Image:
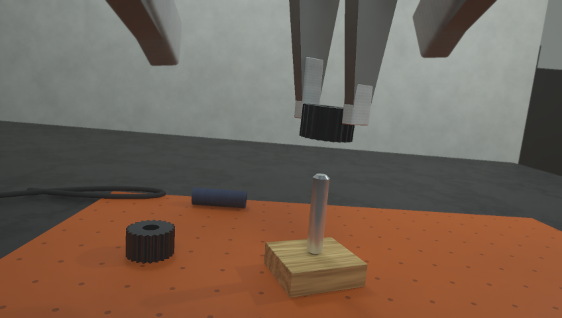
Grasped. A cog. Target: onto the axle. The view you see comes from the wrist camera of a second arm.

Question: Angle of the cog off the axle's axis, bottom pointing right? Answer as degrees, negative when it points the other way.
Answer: -2

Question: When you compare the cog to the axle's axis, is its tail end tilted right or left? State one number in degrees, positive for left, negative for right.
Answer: -2

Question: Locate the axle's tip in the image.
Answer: (321, 174)

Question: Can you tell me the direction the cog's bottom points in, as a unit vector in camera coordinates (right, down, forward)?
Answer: [-0.10, 0.98, 0.19]

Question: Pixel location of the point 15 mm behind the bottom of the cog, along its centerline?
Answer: (328, 113)

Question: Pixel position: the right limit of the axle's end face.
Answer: (326, 175)

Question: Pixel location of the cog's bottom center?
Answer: (325, 138)

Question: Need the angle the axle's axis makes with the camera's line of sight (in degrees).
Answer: 79 degrees

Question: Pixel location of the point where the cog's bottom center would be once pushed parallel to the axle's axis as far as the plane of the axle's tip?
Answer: (321, 176)

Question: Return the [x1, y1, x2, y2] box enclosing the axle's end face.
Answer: [316, 173, 326, 175]

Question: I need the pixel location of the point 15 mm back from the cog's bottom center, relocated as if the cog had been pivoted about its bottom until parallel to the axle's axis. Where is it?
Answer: (328, 113)

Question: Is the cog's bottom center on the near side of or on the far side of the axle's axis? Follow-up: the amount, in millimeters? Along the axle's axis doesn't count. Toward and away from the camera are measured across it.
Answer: Hard to tell from this view: somewhere between 17.0 mm to the near side and 3.0 mm to the near side. A closer look or another angle would help.

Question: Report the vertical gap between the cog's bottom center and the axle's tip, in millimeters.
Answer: 24.3 mm

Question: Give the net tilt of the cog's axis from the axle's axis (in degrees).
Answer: 2 degrees
